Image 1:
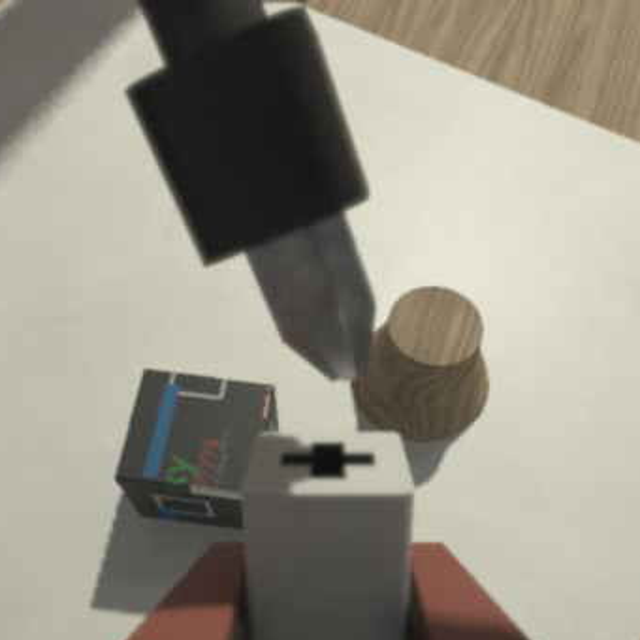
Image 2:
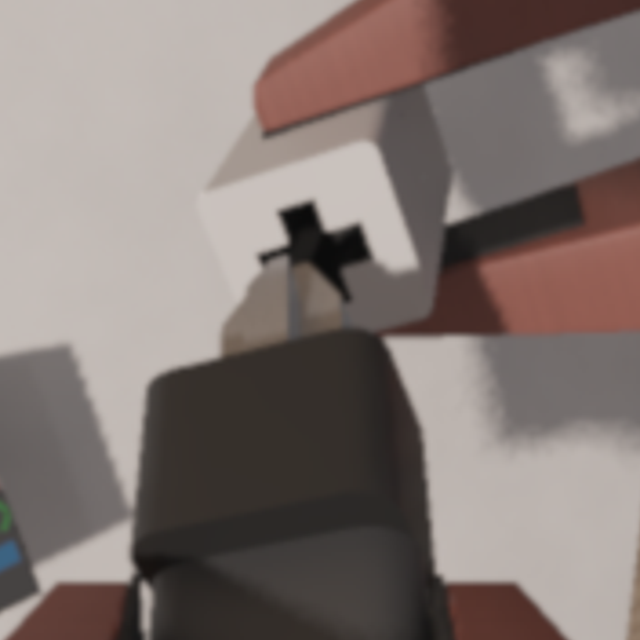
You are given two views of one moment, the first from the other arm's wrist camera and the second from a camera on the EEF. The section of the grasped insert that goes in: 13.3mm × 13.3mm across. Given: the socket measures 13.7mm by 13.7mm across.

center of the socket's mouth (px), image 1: x=327, y=459
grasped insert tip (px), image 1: x=350, y=373
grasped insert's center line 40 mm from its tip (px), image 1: x=228, y=61
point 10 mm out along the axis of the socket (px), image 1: x=327, y=393
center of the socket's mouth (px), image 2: x=314, y=256
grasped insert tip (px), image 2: x=287, y=275
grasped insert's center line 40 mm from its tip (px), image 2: x=286, y=577
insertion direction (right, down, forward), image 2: [0.17, -0.48, 0.86]
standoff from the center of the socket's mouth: 0.0128 m
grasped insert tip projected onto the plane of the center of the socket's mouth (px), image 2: x=304, y=233
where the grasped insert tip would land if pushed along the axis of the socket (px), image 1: x=349, y=459
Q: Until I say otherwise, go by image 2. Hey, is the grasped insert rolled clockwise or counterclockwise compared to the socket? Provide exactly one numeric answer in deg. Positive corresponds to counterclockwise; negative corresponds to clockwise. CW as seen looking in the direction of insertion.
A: -4
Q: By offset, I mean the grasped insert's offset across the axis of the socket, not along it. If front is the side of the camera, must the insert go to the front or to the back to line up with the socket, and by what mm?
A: To the back, 2.3 mm.
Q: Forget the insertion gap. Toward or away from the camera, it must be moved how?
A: Away from the camera
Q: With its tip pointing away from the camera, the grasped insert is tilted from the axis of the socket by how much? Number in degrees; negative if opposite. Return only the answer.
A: -15
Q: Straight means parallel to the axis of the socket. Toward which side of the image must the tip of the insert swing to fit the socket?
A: Right
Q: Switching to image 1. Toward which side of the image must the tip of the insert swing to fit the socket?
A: Left
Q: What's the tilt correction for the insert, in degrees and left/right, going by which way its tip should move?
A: 21° left
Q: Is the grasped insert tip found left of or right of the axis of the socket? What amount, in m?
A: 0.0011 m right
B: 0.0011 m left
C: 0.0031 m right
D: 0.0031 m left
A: C
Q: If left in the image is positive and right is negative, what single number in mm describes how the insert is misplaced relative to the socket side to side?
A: -3.1 mm
